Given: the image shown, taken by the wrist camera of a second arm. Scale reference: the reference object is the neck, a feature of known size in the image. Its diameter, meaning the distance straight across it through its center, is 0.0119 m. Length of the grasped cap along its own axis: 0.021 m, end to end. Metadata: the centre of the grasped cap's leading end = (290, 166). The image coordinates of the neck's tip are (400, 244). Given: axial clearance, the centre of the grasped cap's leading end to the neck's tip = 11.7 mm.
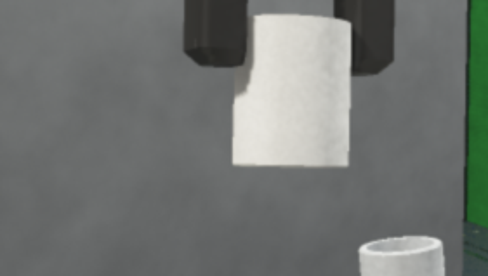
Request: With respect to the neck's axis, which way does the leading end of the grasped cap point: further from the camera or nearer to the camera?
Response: Nearer
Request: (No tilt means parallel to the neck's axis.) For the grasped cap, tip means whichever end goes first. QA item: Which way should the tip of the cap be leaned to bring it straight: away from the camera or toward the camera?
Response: The tip should be leaned 6° away from the camera.
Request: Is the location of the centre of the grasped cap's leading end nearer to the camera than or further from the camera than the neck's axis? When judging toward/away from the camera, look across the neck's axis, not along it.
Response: Further
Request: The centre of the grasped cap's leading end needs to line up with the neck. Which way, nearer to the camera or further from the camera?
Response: Nearer
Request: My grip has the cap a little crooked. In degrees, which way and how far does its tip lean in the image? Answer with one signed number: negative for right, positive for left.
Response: 6°
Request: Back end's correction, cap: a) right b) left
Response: b
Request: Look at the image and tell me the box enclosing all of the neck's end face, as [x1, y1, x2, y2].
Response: [358, 236, 441, 253]
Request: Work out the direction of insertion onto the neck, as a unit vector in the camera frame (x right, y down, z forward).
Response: [0.08, 0.99, 0.06]
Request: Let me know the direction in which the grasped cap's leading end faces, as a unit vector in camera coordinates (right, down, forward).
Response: [-0.02, 1.00, -0.05]
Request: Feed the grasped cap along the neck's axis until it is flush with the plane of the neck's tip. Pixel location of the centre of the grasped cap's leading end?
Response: (297, 245)
